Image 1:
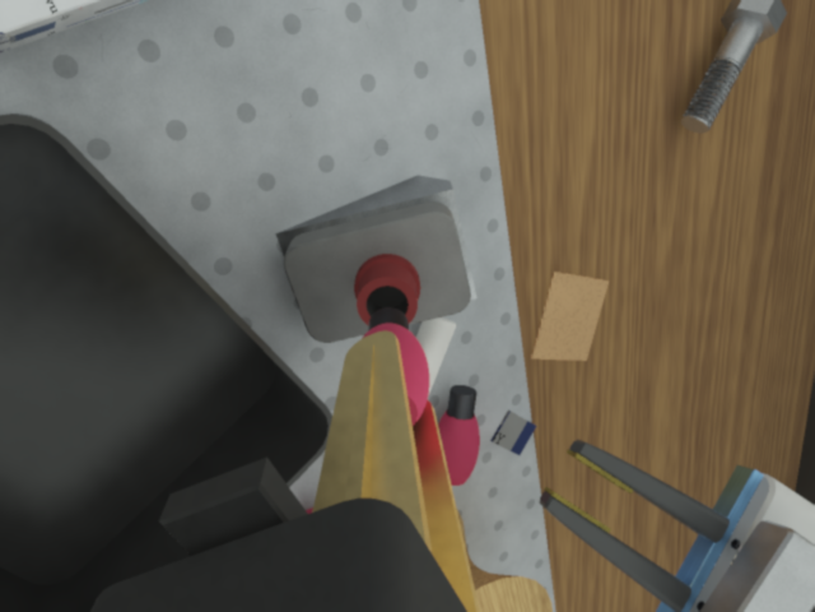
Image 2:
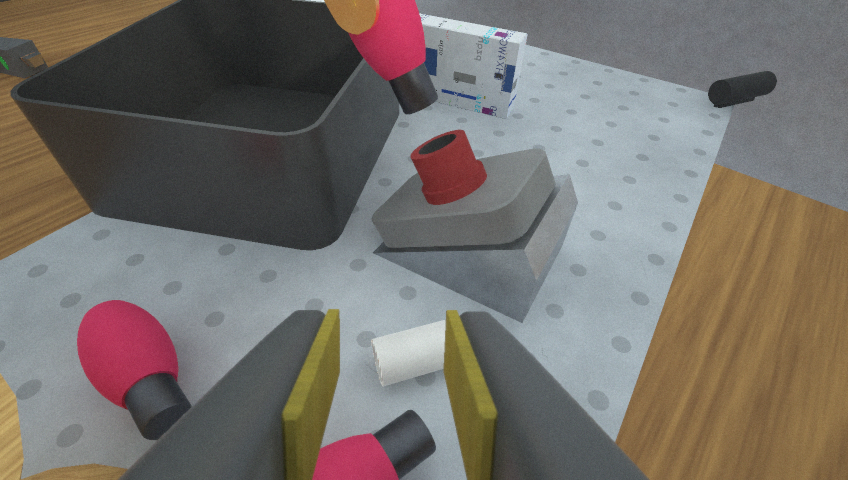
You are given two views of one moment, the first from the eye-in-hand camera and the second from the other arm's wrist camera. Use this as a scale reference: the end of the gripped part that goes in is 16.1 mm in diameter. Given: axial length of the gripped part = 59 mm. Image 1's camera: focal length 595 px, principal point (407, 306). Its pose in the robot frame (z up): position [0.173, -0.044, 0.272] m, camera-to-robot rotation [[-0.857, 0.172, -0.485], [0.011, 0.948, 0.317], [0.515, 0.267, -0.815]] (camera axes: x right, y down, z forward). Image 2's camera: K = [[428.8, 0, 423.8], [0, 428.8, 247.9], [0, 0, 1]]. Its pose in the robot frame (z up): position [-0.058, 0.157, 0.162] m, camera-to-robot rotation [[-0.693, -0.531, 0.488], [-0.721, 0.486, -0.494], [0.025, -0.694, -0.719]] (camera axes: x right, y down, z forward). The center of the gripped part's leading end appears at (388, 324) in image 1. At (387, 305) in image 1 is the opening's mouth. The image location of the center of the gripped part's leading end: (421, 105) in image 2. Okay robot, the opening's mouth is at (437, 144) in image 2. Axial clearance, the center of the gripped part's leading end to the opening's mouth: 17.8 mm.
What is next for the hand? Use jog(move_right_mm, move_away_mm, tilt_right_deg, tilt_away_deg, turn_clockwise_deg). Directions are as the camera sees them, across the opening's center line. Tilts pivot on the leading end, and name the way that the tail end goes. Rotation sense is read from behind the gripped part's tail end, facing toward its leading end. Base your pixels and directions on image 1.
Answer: jog(-0.5, 0.2, 0, -1, 0)
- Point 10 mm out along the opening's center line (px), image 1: (387, 315)
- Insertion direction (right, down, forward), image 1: [-0.03, -0.44, 0.90]
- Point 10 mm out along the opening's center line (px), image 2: (427, 123)
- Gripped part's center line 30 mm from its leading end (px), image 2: (389, 34)
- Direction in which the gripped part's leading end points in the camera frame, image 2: [0.42, 0.78, 0.46]
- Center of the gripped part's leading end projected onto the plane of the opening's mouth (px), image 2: (438, 143)
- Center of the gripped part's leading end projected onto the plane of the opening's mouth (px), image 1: (388, 304)
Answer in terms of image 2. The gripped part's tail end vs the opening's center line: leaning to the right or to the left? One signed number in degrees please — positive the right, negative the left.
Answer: -1
